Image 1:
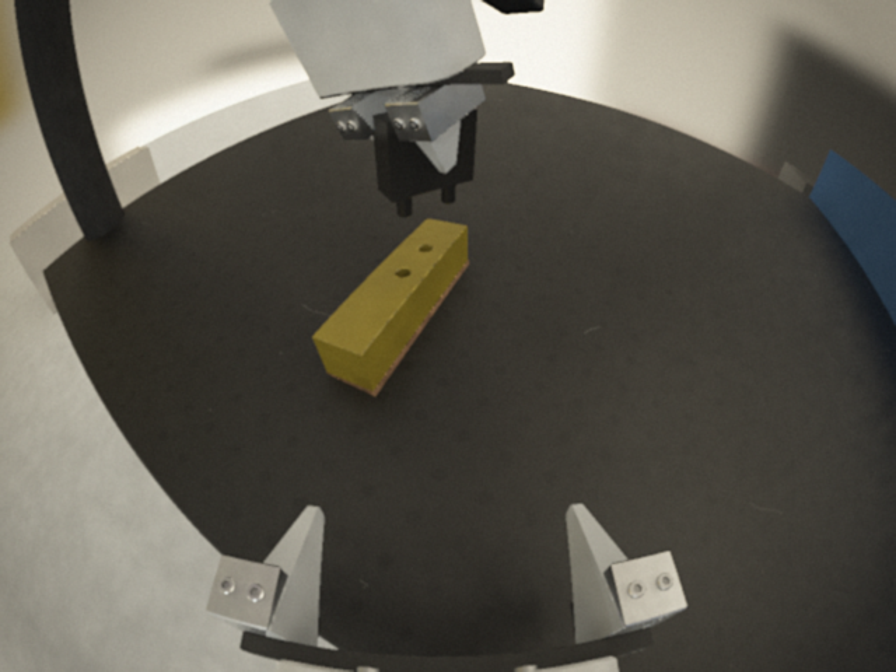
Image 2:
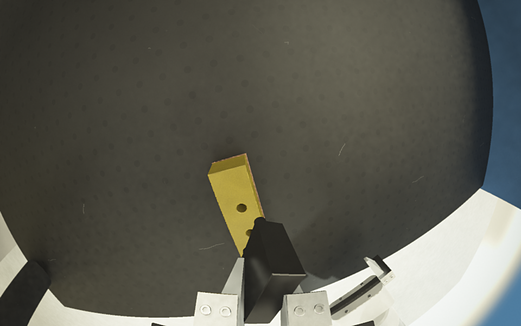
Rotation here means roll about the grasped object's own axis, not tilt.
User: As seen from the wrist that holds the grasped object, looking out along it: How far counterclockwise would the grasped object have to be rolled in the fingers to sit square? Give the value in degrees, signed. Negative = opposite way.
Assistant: 19

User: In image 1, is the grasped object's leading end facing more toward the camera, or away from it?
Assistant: away

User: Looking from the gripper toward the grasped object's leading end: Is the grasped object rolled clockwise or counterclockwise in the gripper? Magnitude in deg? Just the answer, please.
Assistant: clockwise, 19 deg
